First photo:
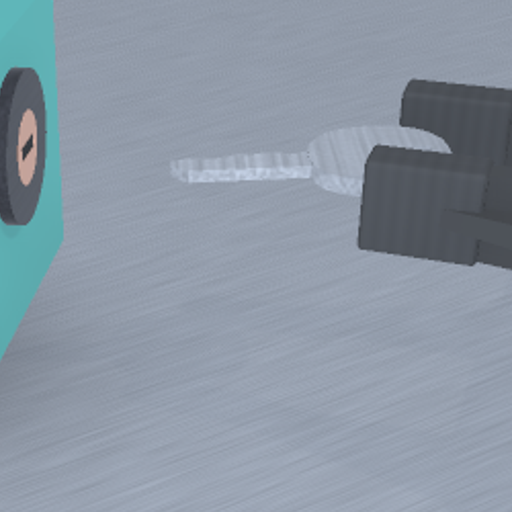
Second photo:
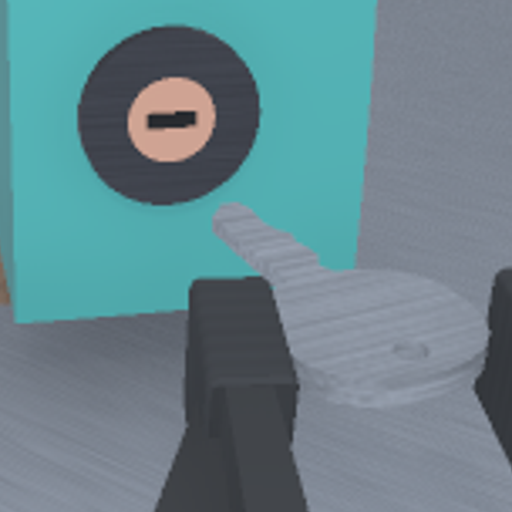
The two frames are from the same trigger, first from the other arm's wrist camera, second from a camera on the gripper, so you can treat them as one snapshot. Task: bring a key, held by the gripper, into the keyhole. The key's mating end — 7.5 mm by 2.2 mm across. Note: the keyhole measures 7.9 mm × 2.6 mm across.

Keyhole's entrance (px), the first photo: (27, 147)
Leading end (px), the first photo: (170, 169)
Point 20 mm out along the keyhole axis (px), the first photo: (137, 152)
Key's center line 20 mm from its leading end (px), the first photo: (285, 164)
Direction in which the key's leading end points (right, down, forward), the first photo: [-0.99, 0.03, 0.11]
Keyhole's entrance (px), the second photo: (171, 120)
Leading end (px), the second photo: (228, 211)
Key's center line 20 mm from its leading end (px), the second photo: (301, 272)
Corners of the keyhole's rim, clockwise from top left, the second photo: (146, 113), (197, 110), (196, 126), (146, 129)
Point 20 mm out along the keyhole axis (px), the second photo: (206, 170)
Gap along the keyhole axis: 25.6 mm
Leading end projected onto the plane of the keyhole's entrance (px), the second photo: (182, 141)
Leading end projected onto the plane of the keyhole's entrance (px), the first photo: (31, 162)
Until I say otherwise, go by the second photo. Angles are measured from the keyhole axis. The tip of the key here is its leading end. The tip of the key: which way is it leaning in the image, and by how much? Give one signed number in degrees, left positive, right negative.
10°
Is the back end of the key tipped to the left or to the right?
right
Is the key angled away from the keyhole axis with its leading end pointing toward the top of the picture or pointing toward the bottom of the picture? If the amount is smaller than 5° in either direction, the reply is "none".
none
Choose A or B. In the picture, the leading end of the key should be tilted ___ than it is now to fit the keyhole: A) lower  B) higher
B
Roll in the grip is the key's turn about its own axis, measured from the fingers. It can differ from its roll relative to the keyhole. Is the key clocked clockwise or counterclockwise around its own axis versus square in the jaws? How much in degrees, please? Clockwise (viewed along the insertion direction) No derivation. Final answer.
0°
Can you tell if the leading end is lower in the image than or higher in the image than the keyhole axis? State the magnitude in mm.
3.6 mm lower
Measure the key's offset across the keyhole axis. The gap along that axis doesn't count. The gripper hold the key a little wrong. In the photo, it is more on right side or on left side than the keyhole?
Right side
